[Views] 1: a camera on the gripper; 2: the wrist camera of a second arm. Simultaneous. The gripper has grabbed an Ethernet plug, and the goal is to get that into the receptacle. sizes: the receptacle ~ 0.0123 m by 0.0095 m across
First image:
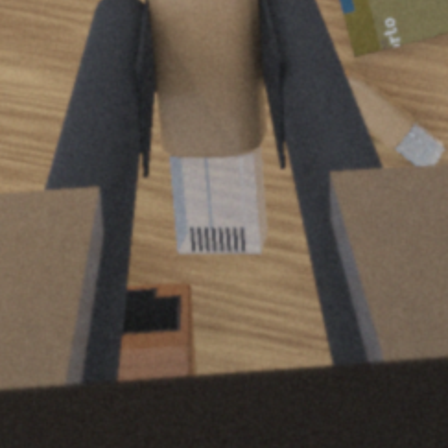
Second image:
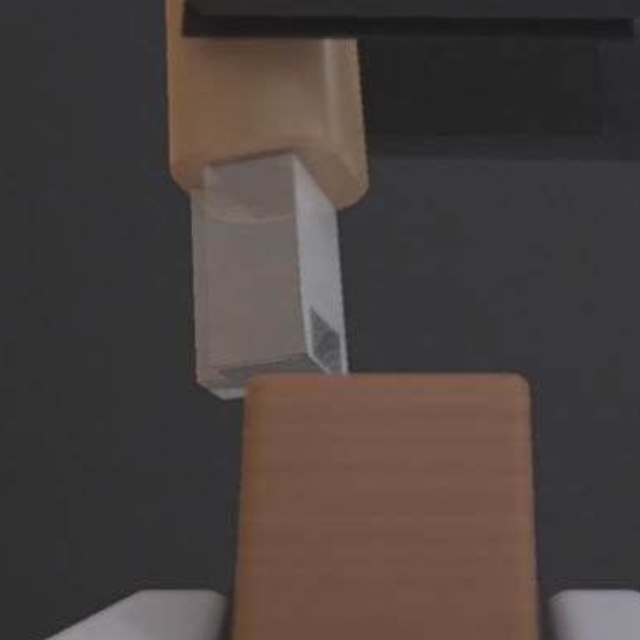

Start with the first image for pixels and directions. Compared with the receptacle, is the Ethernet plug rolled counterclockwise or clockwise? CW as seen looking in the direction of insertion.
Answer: Clockwise
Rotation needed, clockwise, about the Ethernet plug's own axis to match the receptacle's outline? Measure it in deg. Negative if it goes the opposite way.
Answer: -12
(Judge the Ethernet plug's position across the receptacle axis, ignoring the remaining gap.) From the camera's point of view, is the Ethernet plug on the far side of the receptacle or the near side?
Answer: The far side
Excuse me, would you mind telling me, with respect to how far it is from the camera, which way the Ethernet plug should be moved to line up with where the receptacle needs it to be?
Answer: Nearer the camera
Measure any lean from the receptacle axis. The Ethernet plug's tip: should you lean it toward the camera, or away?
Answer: away
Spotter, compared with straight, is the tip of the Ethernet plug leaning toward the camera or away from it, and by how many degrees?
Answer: Toward the camera, 5°
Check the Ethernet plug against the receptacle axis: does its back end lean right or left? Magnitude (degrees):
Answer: Left, 1 degree
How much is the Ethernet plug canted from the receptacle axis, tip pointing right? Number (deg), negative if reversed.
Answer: +1
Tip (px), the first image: (223, 244)
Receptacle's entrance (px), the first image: (131, 316)
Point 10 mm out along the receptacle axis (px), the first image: (125, 248)
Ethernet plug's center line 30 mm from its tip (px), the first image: (207, 35)
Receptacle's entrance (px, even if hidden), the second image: (389, 409)
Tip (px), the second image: (283, 382)
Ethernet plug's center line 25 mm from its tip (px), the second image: (266, 68)
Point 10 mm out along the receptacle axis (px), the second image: (390, 253)
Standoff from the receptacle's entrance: 5.2 mm
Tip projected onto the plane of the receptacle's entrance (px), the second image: (280, 456)
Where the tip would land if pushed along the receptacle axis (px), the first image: (225, 278)
